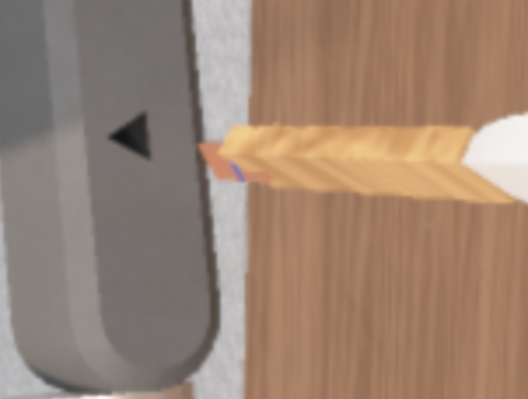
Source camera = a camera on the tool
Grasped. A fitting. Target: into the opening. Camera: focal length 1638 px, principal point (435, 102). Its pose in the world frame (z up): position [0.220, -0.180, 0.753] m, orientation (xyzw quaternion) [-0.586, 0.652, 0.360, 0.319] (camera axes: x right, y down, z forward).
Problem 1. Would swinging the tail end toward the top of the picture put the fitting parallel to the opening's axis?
Yes
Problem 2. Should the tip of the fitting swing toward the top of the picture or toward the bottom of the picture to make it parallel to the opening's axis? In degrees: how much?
8° down
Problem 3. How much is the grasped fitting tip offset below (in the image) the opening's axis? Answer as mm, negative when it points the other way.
3.5
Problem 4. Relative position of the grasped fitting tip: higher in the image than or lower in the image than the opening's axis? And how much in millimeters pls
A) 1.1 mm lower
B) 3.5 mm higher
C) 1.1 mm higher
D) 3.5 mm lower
D
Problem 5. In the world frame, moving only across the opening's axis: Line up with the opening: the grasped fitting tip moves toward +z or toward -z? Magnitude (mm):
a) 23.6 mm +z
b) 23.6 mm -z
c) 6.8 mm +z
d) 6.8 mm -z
c
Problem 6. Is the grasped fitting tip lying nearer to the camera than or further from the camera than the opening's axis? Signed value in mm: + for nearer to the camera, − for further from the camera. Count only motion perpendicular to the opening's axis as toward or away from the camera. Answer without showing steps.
-6.3
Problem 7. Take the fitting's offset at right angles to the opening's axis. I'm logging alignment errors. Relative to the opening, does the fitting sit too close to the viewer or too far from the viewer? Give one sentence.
It sits too far from the viewer.
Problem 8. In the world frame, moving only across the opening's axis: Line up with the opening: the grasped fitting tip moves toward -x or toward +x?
+x
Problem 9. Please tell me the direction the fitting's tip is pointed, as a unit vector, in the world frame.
[0.04, 1.00, 0.00]
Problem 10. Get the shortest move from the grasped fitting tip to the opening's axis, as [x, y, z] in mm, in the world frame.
[2.4, 0.1, 6.8]
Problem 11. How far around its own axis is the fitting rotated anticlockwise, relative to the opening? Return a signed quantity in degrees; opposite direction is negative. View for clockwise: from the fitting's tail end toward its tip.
-32
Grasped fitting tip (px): (216, 154)
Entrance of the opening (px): (135, 136)
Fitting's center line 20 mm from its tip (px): (331, 159)
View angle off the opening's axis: 23°
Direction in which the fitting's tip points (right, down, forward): [-0.54, 0.01, 0.84]
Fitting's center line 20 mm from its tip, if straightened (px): (329, 122)
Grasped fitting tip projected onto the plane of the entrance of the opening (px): (213, 155)
